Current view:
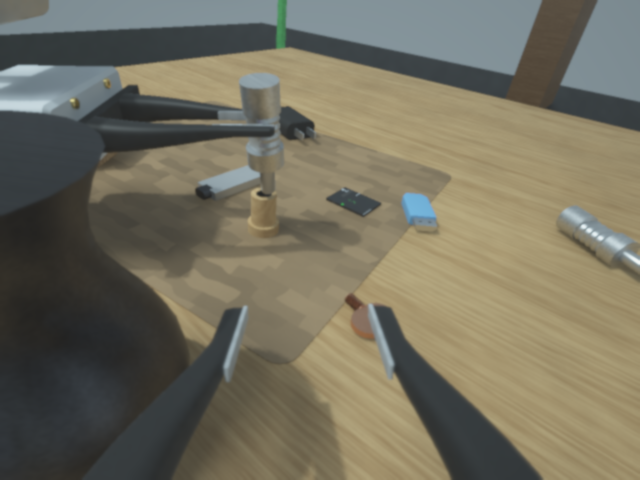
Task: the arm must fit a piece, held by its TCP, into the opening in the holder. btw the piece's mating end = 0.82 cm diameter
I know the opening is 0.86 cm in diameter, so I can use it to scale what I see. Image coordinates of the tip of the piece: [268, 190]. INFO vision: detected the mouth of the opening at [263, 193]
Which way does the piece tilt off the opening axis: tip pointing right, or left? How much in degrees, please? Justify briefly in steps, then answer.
Tip at [268, 190]
50 mm back along its center line: [261, 103]
If it were straight, that would be at [270, 98]
The difference has a component of 9.6 px left
At about 2.1 px/mm, that's 9.6 / 2.1 = 4.6 mm
Its upper end leans asin(4.6 / 50) = 5° that way, so its tip points right
So: right, 5°
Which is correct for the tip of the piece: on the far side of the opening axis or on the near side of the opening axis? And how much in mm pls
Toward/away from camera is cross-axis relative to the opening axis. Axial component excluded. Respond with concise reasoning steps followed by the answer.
Tip at [268, 190], opening at [263, 193]
Gap along the axis ≈ 5.3 mm
Pushed straight in, it lands at [268, 198]
Its miss has a component of 4.7 px to the near side
Scale that way ≈ 0.85 px/mm
Offset = 4.7 / 0.85 = 5.5 mm
So: near side, 5.5 mm
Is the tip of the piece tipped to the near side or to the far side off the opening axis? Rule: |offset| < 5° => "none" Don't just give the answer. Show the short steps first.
If it were straight, the piece would be seen about 62° from end-on
It's seen about 54° from end-on
Its upper end leans 62 - 54 = 8° to the near side, so its tip points to the far side
So: far side
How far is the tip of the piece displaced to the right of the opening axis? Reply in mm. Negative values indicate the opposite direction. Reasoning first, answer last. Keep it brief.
Tip at [268, 190], opening at [263, 193]
Gap along the axis ≈ 5.3 mm
Pushed straight in, it lands at [268, 198]
Its miss has a component of 4.5 px right
Scale that way ≈ 1.75 px/mm
Offset = 4.5 / 1.75 = 2.6 mm
So: 2.6
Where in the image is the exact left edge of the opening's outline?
[256, 193]
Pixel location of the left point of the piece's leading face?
[262, 190]
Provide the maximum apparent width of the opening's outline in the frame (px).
15 px
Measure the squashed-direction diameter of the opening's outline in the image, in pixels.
7 px
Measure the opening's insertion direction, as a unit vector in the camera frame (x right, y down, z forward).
[-0.08, 0.81, 0.58]
